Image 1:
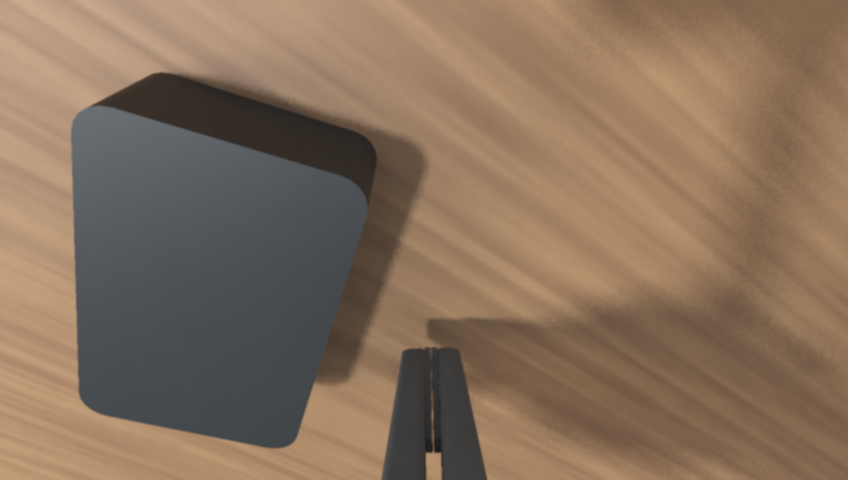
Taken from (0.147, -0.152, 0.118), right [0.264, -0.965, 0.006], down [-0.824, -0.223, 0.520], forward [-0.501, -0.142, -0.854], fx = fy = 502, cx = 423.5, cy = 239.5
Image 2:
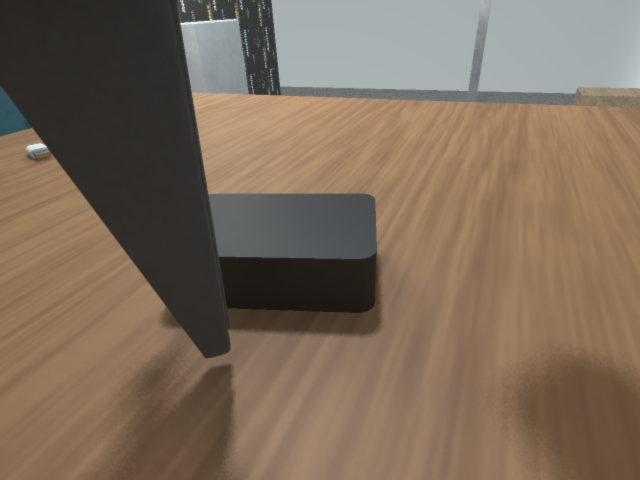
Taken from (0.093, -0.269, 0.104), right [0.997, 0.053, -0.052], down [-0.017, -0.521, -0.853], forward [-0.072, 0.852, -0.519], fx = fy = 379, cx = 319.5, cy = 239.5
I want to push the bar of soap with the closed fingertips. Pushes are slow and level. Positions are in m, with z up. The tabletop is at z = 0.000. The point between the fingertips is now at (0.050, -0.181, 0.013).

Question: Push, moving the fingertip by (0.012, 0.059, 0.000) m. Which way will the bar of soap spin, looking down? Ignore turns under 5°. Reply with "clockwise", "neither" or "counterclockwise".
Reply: neither

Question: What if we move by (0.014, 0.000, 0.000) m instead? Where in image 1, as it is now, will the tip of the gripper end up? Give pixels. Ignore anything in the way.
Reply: (445, 317)

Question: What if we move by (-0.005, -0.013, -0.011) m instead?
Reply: (466, 349)
